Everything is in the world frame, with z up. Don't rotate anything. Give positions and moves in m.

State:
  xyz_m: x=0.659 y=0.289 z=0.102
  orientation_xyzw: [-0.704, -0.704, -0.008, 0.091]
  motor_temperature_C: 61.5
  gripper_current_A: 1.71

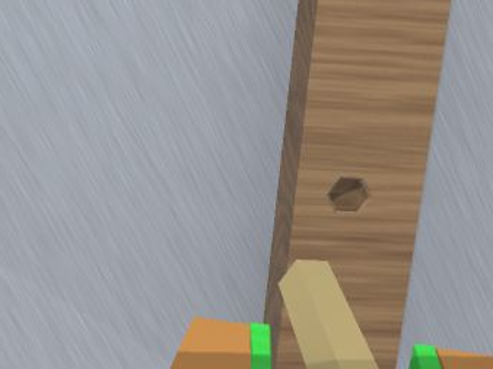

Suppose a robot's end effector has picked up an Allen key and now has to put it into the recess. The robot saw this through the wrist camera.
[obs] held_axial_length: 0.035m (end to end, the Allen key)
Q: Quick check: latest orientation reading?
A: [-0.704, -0.704, -0.008, 0.091]
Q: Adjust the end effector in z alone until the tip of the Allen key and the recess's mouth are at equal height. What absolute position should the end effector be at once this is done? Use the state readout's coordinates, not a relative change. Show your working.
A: Now at x=0.659 y=0.289 z=0.102
Move by x=0.000 y=0.000 z=-0.064
x: 0.659 + 0.000 = 0.659
y: 0.289 + 0.000 = 0.289
z: 0.102 - 0.064 = 0.038
So: x=0.659 y=0.289 z=0.038
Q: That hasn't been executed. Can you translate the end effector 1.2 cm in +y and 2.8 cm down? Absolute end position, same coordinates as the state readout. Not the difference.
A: x=0.659 y=0.301 z=0.074
